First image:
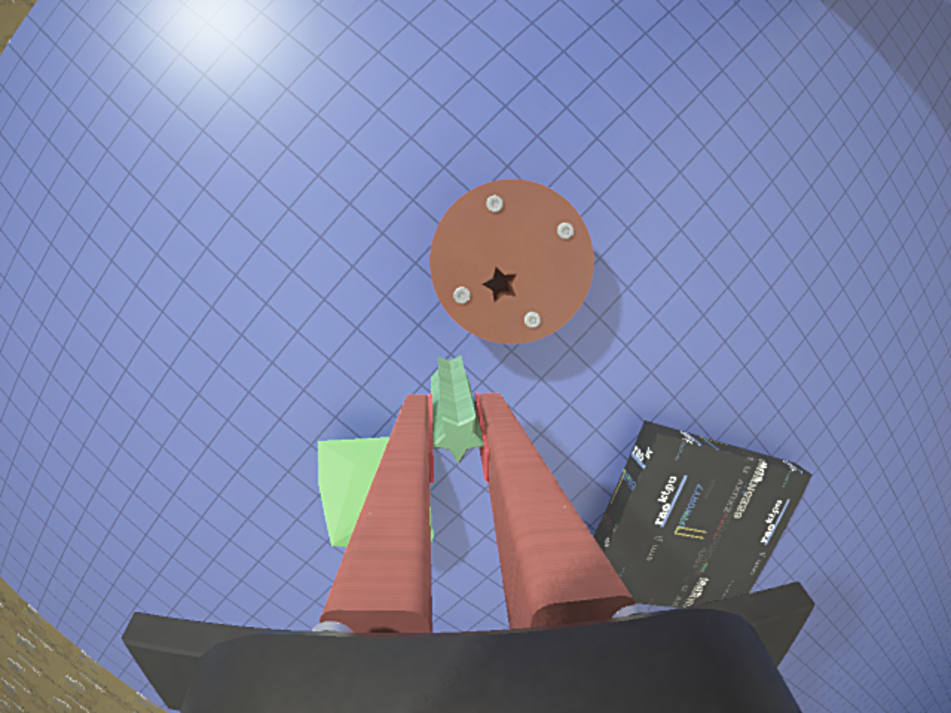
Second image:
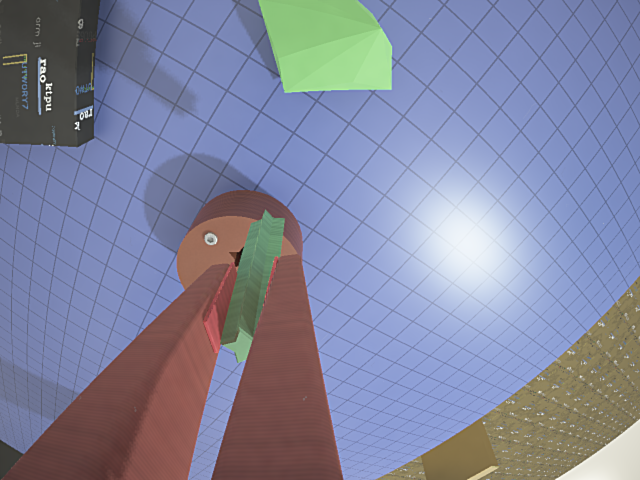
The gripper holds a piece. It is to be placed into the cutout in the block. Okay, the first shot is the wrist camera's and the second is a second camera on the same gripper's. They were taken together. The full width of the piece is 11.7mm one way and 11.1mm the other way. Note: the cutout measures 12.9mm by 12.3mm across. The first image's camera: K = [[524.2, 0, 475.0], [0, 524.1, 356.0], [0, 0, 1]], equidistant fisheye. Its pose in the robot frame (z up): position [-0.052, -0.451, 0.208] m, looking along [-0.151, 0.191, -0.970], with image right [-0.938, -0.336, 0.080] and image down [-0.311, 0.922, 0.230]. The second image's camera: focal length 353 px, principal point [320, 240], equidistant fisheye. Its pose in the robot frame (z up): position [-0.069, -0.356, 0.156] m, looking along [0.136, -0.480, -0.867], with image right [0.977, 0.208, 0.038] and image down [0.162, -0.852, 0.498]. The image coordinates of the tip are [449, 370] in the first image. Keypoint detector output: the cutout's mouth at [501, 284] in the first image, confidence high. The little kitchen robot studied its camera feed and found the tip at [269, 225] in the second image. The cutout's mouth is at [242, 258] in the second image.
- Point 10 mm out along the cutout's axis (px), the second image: [239, 271]

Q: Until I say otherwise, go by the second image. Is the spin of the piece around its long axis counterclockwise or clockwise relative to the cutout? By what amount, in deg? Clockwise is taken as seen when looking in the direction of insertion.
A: 20° counterclockwise

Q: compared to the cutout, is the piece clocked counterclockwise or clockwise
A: counterclockwise
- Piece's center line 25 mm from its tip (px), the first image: [452, 394]
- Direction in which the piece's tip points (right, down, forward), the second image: [-0.04, -0.50, 0.87]
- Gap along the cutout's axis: 21.2 mm
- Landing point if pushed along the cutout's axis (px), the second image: [273, 200]
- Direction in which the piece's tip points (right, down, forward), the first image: [-0.08, -0.23, 0.97]
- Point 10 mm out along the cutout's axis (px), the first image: [504, 287]
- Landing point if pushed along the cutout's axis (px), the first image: [447, 355]

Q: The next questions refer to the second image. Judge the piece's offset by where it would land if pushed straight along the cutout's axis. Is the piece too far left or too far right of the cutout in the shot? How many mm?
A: Right, 6.7 mm

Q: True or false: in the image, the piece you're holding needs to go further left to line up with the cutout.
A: True

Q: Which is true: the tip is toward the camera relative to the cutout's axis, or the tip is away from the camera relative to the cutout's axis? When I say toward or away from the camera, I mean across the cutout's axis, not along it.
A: Toward

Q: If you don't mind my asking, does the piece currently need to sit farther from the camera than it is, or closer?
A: farther
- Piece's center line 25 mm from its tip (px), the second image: [261, 266]

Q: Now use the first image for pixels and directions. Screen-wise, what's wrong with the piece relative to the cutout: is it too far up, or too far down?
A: It's too far down on the screen.

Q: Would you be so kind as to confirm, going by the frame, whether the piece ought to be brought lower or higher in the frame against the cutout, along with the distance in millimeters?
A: Higher, 24.7 mm

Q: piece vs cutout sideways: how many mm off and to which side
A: 18.7 mm, left

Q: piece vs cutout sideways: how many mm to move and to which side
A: 18.7 mm, right
